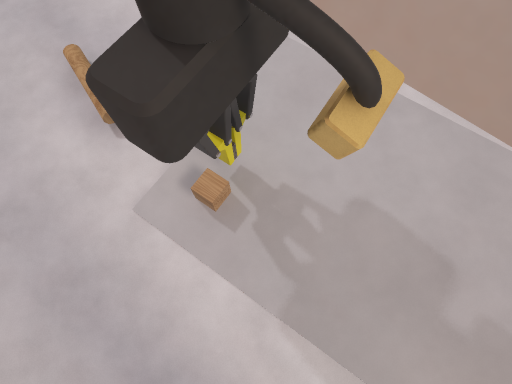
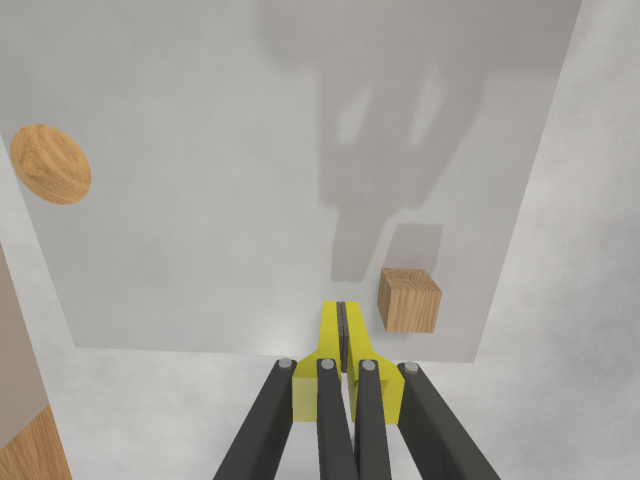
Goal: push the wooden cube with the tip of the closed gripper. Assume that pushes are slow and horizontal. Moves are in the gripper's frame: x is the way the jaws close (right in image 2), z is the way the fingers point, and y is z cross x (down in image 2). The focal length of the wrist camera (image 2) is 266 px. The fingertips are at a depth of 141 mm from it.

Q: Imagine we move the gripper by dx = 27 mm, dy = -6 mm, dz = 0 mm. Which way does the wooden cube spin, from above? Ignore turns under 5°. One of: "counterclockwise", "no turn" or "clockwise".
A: no turn

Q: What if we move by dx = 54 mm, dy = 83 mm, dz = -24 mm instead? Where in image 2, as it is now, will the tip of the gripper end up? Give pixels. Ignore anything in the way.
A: (433, 474)

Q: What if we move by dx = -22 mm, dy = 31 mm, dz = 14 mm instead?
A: (300, 345)
